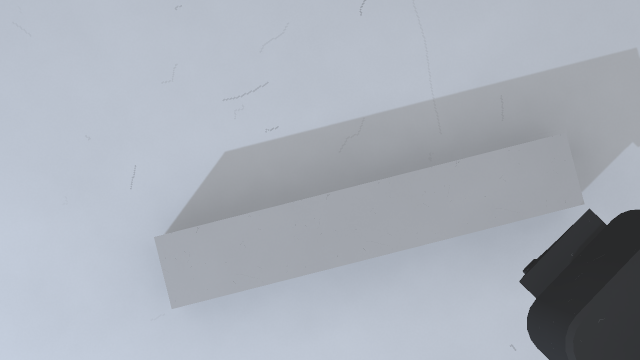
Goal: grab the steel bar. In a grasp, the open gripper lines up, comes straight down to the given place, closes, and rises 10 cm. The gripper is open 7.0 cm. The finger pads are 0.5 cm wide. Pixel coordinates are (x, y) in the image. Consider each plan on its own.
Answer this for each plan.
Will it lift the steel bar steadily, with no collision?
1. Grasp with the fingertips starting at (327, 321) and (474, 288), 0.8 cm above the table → No
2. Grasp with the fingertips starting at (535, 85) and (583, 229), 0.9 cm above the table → No
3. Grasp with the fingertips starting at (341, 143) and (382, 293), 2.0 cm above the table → Yes
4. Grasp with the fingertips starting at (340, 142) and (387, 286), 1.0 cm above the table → Yes
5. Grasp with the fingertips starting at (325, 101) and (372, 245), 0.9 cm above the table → No
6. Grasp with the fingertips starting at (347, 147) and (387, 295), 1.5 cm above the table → Yes
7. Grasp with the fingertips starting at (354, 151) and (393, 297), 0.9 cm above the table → Yes
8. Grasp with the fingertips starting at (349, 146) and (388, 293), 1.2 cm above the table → Yes
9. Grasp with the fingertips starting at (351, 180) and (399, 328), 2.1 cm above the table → Yes
